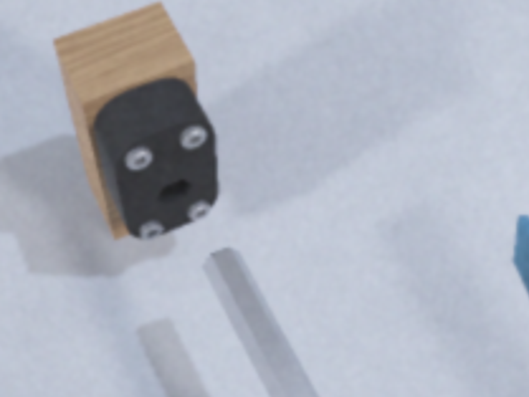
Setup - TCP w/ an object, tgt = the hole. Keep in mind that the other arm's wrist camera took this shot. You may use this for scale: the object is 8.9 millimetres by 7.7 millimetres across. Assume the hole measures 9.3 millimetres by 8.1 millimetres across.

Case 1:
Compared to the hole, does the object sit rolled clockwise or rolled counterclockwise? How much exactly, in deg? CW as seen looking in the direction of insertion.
Unclear from this view: somewhere between 20° clockwise and 8° counterclockwise. I'd look again from closer, or from another side.
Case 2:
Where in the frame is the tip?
[219, 257]
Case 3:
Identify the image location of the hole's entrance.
[174, 192]
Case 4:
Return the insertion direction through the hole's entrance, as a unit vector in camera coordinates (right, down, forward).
[-0.45, -0.73, 0.52]
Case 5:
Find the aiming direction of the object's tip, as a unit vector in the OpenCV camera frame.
[-0.45, -0.74, 0.50]
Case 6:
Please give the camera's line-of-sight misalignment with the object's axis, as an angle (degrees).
65
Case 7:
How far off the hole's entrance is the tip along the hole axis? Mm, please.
20.4 mm
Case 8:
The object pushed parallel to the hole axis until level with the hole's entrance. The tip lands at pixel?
[181, 184]
